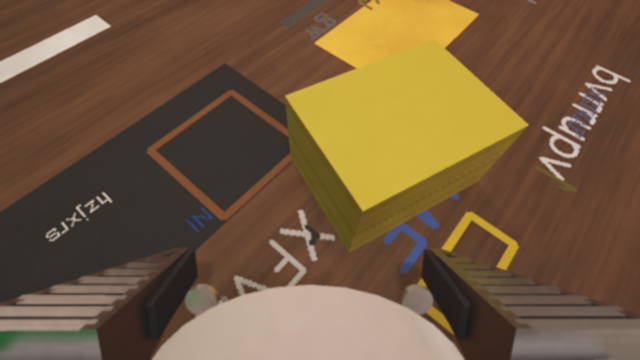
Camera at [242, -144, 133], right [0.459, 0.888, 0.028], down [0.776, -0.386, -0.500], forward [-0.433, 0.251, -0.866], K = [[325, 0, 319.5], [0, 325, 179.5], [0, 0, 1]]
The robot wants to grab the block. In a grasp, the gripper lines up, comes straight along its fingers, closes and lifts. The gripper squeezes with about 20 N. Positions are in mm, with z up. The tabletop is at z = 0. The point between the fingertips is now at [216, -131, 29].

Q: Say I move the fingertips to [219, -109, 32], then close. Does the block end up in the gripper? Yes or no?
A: No
